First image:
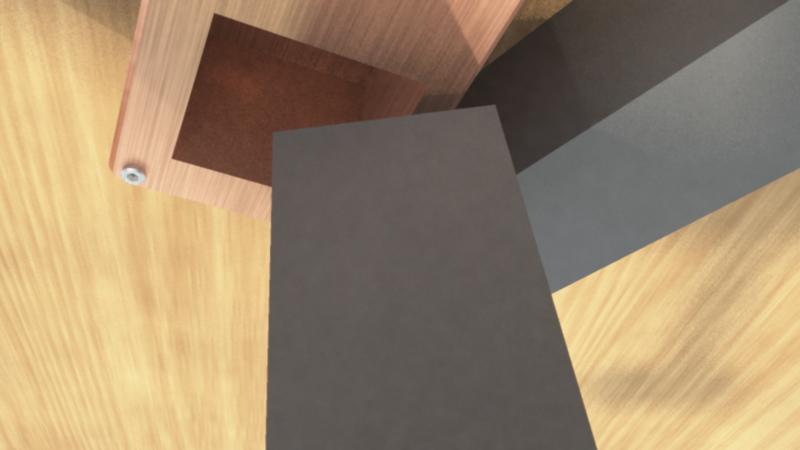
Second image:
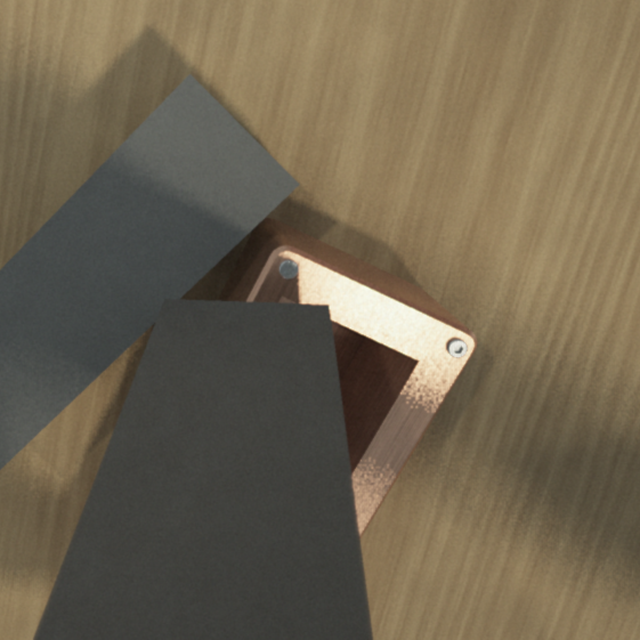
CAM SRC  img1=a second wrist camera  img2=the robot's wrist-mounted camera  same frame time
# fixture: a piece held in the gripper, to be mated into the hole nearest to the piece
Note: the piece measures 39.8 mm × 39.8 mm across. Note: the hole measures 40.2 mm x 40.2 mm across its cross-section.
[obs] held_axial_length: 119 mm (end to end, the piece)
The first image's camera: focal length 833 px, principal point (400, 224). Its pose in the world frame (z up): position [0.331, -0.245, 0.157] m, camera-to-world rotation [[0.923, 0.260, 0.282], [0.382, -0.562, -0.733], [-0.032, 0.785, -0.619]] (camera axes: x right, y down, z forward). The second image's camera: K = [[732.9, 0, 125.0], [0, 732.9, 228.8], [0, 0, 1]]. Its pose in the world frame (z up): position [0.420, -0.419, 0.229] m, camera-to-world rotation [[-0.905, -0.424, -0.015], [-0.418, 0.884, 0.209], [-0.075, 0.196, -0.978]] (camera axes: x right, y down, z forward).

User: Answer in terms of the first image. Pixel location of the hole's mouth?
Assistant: (293, 124)

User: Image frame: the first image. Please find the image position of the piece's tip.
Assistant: (394, 200)

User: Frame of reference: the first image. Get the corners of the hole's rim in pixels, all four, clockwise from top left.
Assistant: (214, 12), (429, 85), (354, 210), (171, 158)

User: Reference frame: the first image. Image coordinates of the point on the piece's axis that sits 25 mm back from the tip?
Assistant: (406, 297)

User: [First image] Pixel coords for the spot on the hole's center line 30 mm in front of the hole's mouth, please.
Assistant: (273, 247)

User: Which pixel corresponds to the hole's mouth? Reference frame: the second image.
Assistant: (314, 392)

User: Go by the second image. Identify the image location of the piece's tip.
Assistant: (245, 373)

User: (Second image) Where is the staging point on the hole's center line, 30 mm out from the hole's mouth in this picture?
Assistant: (338, 446)

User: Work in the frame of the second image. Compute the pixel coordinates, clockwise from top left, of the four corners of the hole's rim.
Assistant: (281, 296), (419, 360), (346, 484), (214, 423)

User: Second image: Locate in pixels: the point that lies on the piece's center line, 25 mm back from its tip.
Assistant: (239, 430)

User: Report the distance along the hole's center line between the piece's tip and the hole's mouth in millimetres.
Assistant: 11 mm

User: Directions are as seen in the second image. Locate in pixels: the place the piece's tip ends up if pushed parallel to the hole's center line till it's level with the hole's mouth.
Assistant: (241, 357)

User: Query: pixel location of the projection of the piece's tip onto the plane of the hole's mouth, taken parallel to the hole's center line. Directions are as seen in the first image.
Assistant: (396, 156)

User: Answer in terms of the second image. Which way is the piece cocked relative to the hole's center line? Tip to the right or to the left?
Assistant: right

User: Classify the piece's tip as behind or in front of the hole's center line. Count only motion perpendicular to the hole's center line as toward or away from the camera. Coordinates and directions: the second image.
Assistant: in front

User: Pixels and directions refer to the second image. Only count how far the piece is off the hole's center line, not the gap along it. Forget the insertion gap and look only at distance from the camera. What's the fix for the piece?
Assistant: Move it away from the camera.

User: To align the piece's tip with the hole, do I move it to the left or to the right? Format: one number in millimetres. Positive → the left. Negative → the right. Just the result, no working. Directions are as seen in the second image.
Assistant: -16

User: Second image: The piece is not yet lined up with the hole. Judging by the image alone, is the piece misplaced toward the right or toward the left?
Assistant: Toward the left

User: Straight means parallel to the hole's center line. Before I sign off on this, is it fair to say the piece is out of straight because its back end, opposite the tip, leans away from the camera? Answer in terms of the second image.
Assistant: Yes

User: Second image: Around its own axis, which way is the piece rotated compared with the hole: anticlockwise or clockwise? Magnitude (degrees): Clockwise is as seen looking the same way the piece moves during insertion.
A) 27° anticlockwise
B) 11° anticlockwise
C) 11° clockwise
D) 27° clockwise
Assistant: A

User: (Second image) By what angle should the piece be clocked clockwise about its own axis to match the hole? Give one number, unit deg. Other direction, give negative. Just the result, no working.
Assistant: 27

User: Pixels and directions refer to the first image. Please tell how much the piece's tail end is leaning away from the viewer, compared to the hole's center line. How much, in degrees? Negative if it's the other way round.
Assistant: -8

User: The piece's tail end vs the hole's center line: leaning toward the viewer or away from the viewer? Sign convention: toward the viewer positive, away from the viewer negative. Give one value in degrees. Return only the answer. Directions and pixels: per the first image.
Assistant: 8
